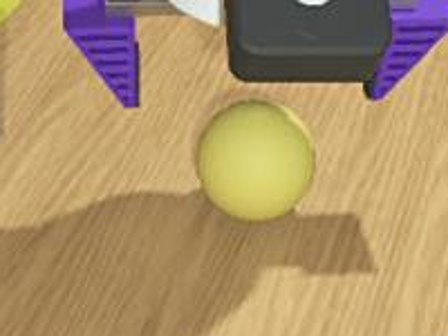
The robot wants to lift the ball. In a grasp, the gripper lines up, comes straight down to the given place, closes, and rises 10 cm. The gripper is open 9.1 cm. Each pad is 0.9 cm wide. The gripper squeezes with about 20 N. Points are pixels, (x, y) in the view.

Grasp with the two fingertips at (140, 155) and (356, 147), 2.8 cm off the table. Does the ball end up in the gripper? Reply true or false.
true
